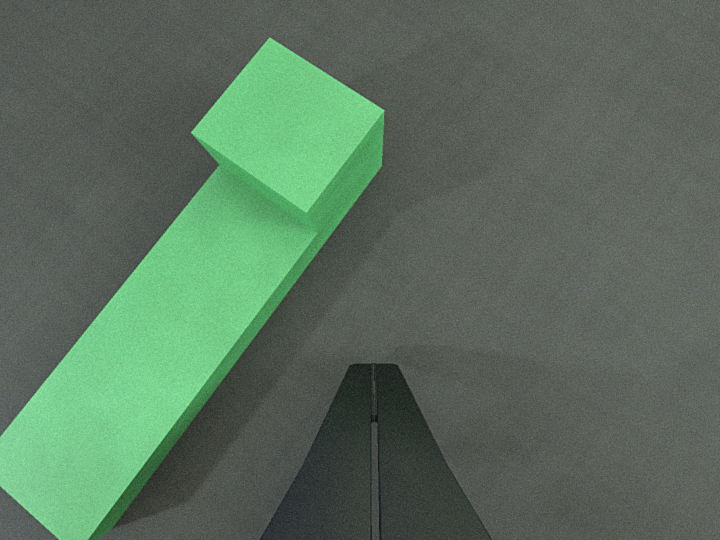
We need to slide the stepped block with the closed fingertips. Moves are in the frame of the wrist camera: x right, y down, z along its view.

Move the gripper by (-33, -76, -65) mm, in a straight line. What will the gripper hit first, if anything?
Nothing
